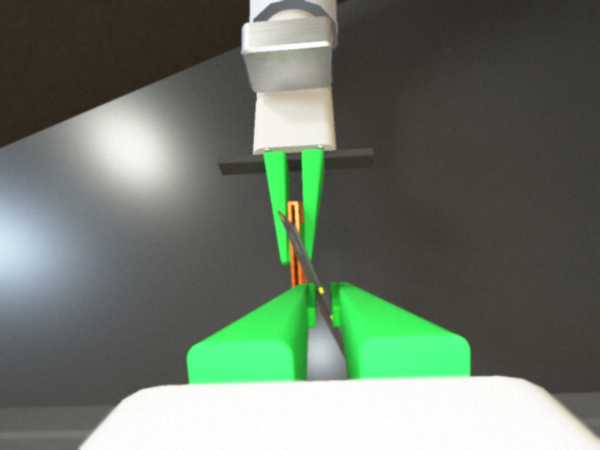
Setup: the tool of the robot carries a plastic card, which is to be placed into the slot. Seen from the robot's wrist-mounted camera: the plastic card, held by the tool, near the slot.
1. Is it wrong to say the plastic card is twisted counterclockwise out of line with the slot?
No
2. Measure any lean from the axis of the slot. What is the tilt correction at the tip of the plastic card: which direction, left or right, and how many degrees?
Right, 10°
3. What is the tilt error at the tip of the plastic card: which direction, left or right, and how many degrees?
Left, 10°
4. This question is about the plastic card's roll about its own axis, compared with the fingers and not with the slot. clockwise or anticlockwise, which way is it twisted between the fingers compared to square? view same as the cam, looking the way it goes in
anticlockwise
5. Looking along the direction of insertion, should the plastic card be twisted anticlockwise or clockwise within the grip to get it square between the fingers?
clockwise
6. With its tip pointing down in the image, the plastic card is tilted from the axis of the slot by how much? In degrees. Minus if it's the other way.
-4
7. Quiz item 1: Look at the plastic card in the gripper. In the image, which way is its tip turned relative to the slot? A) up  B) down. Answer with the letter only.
A
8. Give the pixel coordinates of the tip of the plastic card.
(298, 258)
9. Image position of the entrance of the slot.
(295, 254)
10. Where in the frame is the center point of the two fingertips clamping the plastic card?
(323, 290)
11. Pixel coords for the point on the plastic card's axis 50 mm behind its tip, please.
(313, 283)
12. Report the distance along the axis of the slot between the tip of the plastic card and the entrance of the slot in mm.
Unclear from nearly end-on: probably 6 to 27 mm. A look from the side would settle it.
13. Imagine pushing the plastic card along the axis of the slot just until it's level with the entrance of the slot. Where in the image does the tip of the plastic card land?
(300, 255)
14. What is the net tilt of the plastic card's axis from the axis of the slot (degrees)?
10°
